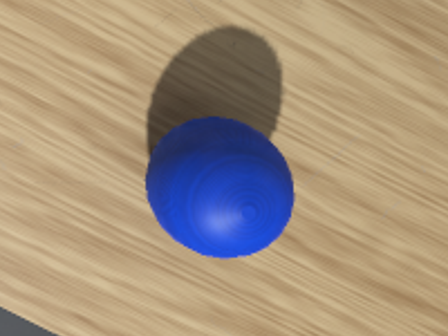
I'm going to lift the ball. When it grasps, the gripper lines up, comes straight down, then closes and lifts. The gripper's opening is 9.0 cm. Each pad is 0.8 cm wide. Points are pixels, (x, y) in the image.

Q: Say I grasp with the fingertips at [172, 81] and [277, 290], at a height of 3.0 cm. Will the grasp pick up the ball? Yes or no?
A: Yes
